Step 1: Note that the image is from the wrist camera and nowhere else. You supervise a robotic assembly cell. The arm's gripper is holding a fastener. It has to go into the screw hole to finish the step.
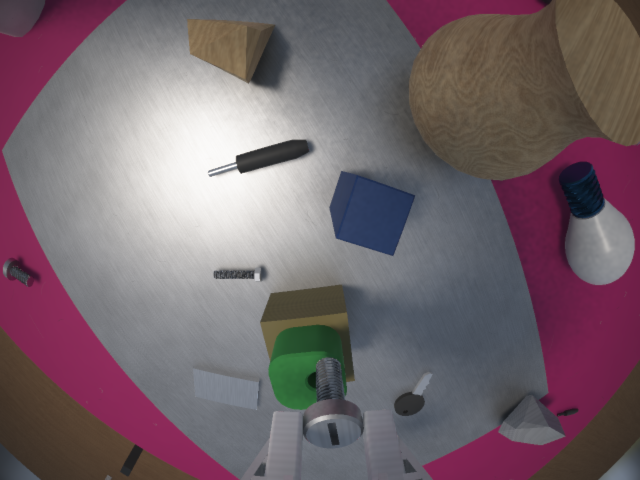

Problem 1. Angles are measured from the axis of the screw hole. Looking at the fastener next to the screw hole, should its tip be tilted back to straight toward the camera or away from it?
Its tip should be tilted back away from the camera.
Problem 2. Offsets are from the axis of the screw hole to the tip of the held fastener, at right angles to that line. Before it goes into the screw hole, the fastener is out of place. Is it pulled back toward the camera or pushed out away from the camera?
Pulled back
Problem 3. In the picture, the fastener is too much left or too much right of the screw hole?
Too much right
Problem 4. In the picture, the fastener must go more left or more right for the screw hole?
More left
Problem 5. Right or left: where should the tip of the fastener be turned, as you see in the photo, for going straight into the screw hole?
right
